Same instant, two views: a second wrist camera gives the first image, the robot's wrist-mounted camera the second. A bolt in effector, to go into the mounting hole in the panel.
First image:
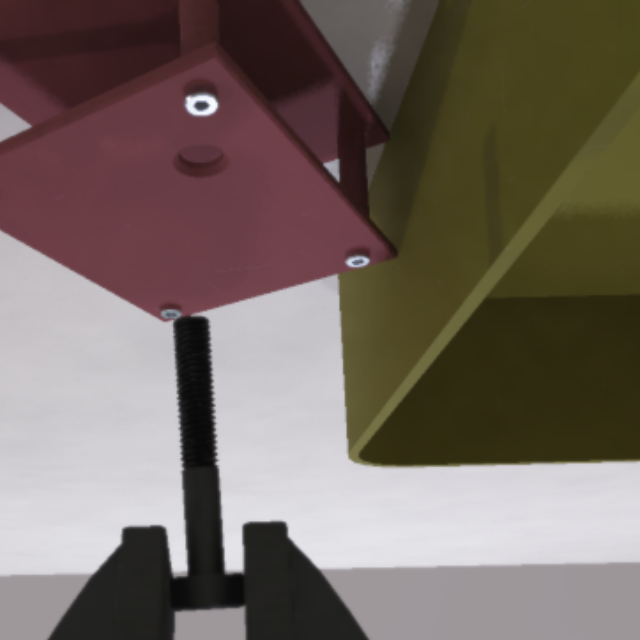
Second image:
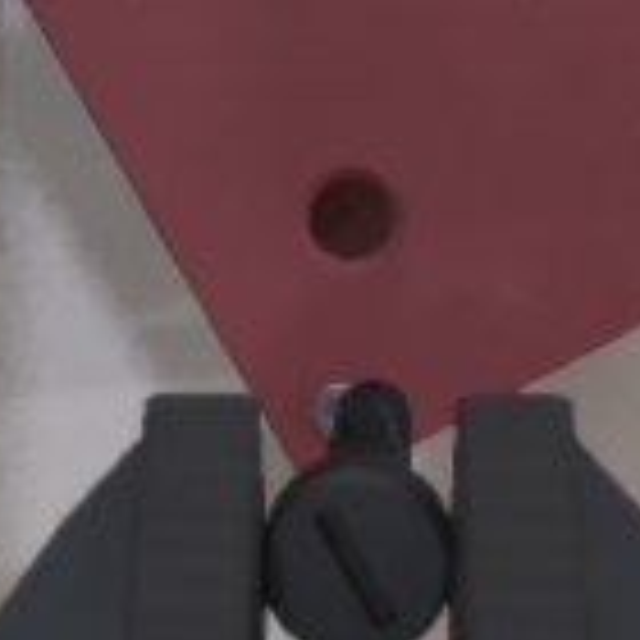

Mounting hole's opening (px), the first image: [201, 161]
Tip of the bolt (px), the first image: [191, 321]
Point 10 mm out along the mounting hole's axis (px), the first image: [203, 226]
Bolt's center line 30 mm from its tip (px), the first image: [205, 550]
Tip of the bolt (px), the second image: [373, 415]
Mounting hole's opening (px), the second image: [350, 221]
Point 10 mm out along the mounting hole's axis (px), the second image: [349, 245]
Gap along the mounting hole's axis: 27.3 mm
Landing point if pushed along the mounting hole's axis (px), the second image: [371, 323]
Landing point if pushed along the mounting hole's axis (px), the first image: [185, 129]
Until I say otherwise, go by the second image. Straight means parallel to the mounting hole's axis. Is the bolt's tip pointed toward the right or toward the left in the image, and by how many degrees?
Toward the right, 1.7°
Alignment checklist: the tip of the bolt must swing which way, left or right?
left
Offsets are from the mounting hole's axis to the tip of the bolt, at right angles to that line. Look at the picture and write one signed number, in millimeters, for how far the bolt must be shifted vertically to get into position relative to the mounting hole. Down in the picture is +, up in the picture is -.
-7.8 mm
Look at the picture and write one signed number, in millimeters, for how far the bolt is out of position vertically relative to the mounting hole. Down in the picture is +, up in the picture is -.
+7.8 mm
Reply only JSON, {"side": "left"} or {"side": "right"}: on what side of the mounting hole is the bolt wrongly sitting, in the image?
{"side": "right"}
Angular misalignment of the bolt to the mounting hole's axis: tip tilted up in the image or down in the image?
Down
